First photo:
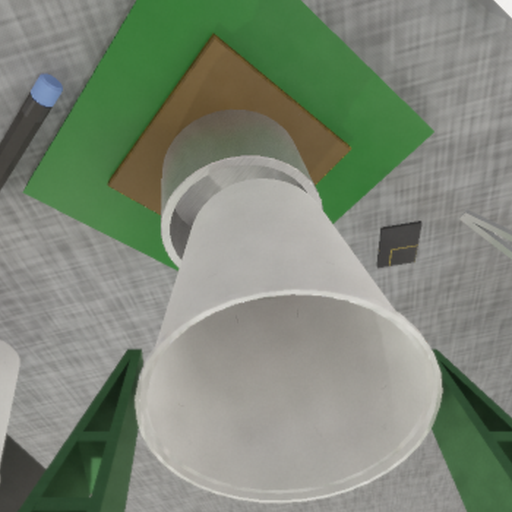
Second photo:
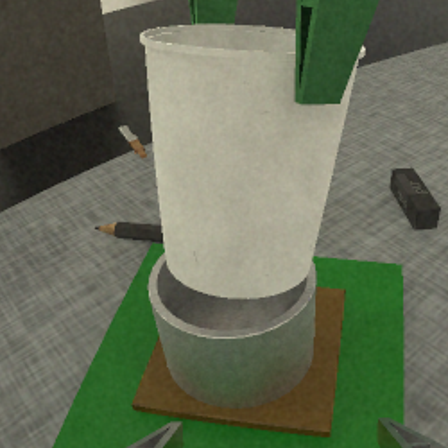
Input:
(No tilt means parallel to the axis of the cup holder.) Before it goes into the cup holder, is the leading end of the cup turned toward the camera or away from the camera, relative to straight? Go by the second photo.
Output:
toward
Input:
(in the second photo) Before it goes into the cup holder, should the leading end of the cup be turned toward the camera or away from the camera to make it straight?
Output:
away
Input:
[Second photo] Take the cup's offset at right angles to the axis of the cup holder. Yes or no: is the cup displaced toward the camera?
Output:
Yes
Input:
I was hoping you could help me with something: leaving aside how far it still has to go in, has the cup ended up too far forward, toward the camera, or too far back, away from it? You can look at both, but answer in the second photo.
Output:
forward
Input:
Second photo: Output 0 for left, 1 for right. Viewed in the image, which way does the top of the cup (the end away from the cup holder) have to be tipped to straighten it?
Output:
0
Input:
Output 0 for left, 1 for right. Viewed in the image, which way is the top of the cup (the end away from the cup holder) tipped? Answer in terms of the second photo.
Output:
1
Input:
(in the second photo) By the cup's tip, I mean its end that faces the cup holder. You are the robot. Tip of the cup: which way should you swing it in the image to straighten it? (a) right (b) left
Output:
a
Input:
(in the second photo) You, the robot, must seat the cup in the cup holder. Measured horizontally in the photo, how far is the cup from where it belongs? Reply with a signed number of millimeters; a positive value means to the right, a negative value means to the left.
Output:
+3.3 mm
